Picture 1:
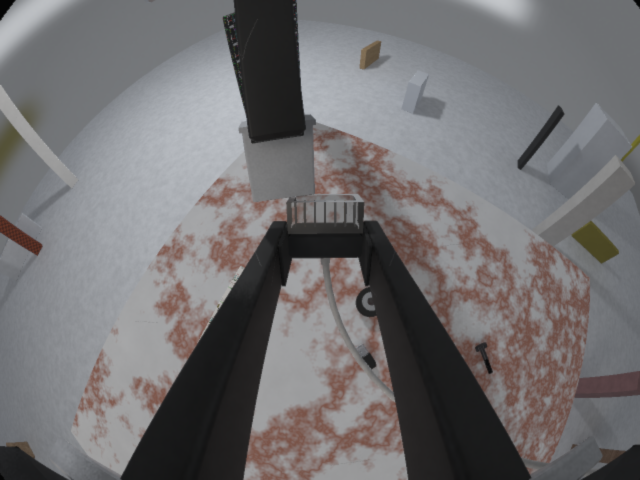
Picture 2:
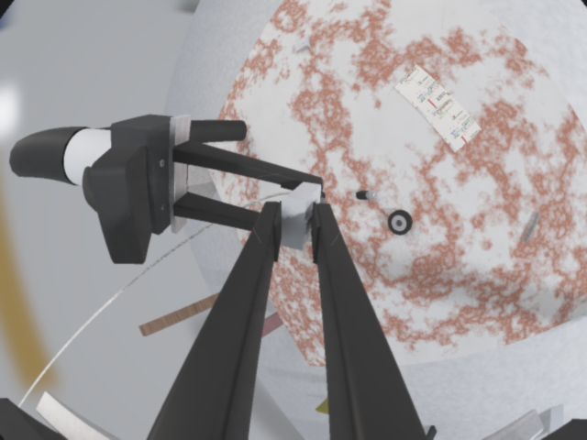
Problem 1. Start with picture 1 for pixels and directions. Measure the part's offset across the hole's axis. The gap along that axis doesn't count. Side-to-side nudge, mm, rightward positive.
16.7 mm
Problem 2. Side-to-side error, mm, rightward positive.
-16.7 mm
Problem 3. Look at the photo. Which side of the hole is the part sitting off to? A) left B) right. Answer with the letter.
A
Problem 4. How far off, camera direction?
1.7 mm too close to the camera.
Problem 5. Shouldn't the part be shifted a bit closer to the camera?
No
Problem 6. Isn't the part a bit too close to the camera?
Yes
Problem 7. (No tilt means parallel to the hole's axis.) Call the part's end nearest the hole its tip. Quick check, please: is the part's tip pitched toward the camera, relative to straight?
No
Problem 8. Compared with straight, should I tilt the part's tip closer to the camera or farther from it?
Closer to the camera.
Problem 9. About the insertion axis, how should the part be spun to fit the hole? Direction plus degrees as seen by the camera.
CW 11°
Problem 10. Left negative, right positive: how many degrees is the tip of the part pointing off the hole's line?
2°
